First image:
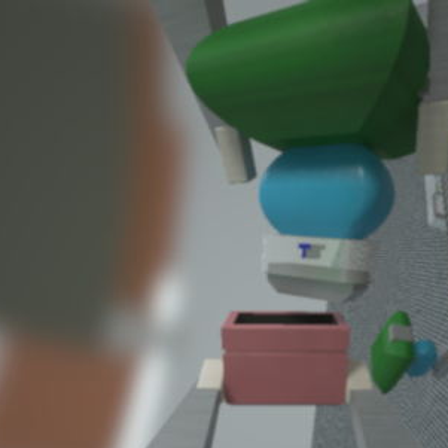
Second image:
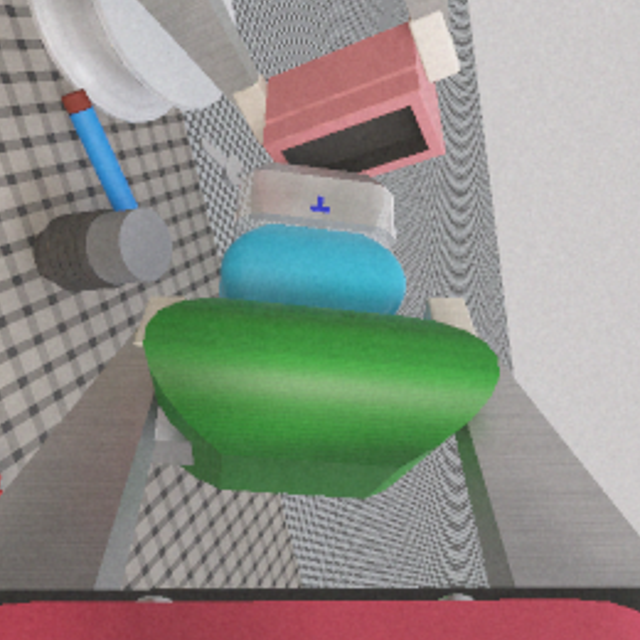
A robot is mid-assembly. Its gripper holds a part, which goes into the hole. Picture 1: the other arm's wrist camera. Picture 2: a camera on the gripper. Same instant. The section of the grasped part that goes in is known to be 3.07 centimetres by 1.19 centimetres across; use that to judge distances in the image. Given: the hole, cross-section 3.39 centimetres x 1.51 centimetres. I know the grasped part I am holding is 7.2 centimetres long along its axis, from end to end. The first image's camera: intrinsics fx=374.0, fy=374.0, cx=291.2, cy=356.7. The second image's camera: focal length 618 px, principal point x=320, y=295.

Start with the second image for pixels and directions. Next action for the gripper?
Tilt the part's tail end 4.9 degrees towards the camera, pivoting on its tip. Roll it 33.6 degrees counterclockwise, as seen from its tail end. Shift the part 9.5 mm right and 2.0 mm towards the camera. Then push it straight in.
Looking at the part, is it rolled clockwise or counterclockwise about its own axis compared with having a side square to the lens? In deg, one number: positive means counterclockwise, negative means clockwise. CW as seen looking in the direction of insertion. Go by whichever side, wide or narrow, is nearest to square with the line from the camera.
-6.4
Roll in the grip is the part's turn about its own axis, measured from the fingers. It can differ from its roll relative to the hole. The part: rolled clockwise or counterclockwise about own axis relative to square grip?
clockwise
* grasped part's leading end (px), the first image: x=315, y=296
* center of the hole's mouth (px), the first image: x=285, y=318
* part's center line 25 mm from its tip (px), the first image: x=322, y=215
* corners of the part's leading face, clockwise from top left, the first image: x=277, y=293, x=292, y=291, x=353, y=300, x=341, y=303
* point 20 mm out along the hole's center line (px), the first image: x=286, y=257
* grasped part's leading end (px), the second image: x=316, y=180
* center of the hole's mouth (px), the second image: x=354, y=150
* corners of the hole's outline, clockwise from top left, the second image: x=280, y=151, x=410, y=105, x=429, y=149, x=306, y=189
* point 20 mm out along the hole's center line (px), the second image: x=356, y=211
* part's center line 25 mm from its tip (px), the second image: x=312, y=267
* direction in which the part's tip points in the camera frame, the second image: [0.04, -0.88, 0.48]
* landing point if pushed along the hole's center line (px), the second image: x=316, y=157
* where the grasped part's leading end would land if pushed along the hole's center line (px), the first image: x=314, y=320
